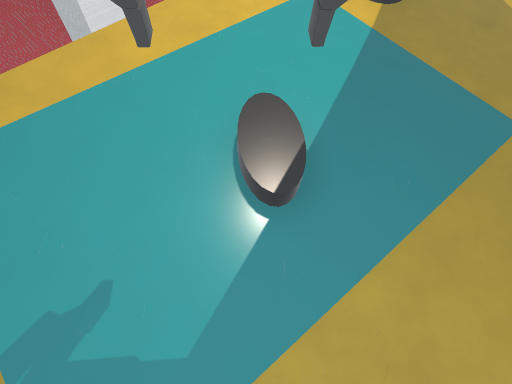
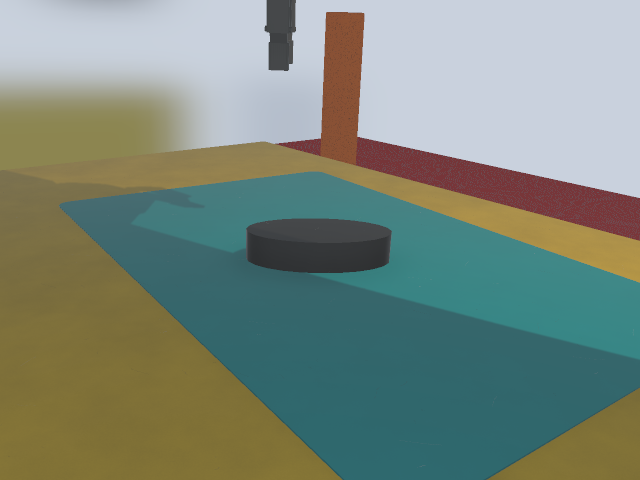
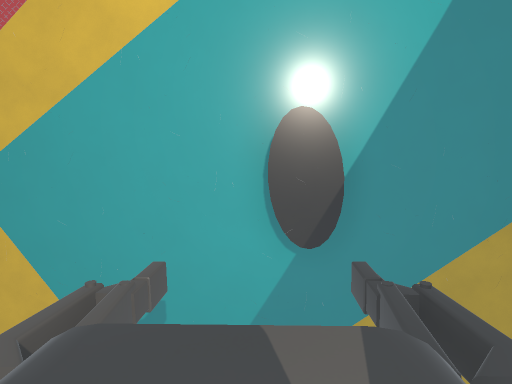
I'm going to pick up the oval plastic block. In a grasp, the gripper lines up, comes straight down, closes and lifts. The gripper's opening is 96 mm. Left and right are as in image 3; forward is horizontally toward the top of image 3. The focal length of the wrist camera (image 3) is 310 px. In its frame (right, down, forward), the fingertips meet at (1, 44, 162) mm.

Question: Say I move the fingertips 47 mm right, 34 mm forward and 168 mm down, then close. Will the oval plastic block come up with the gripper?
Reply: Yes

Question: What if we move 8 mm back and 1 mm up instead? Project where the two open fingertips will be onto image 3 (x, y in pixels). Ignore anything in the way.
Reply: (166, 291) and (351, 292)

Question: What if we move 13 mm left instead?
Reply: (142, 276) and (324, 276)
